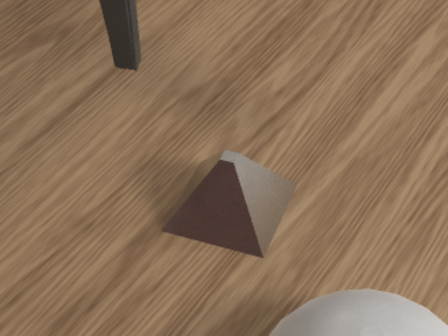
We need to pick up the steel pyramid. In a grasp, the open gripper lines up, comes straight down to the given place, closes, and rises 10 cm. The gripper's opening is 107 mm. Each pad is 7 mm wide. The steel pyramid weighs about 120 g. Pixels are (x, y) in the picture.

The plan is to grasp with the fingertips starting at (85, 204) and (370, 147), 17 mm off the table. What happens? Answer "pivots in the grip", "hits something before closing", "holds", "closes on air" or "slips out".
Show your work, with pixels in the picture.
Way in: clear.
The fingers overlap it by 9 mm from their tips.
They meet a corner or a slope.
That's too steep for friction to hold.
Answer: slips out
